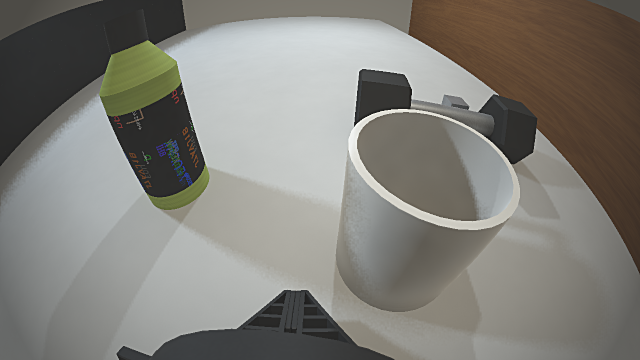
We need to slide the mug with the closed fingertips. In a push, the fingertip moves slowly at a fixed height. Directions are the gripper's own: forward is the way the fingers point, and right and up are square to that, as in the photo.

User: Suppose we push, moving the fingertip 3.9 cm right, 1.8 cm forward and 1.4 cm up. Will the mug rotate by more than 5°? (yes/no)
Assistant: no

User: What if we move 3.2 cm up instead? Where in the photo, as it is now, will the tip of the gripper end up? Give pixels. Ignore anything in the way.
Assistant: (294, 248)

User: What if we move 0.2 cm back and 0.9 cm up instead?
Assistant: (295, 290)
